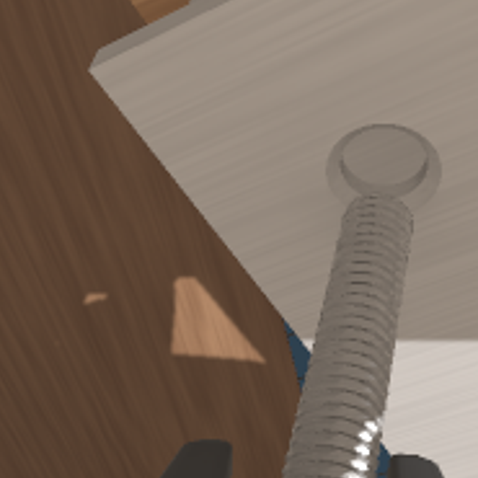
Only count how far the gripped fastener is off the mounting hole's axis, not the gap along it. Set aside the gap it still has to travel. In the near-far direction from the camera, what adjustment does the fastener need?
Move it nearer the camera.

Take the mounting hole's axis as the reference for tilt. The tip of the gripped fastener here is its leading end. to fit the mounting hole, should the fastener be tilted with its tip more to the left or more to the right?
left
